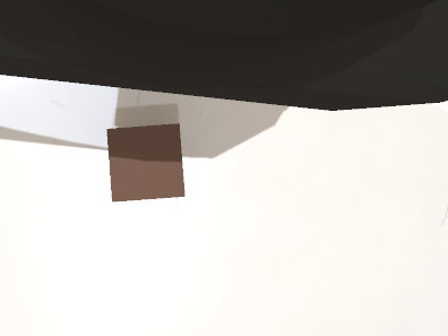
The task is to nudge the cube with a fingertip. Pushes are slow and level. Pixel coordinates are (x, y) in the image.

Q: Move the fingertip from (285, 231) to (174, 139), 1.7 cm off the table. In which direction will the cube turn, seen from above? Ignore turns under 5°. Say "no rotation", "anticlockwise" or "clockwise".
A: anticlockwise
